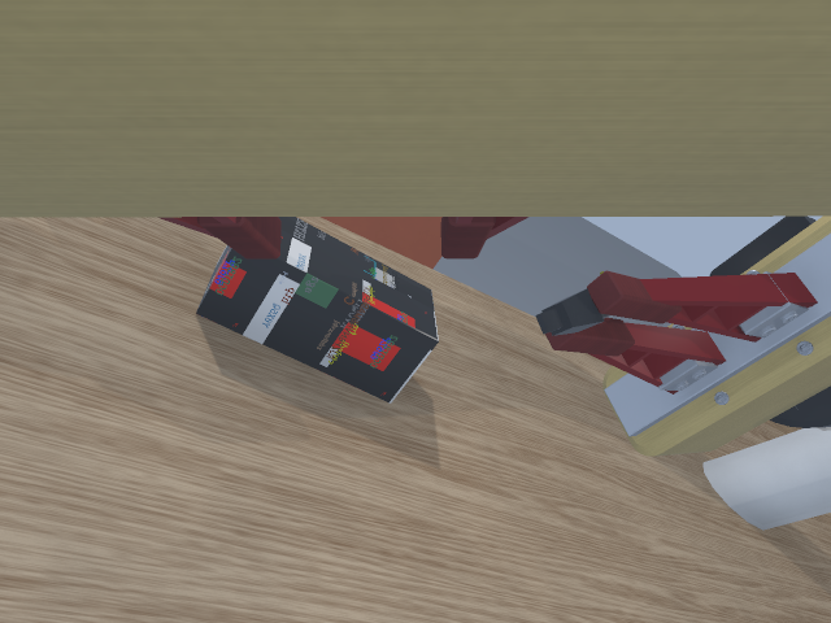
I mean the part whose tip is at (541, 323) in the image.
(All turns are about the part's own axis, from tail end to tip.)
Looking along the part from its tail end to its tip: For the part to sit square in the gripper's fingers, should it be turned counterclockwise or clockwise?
clockwise
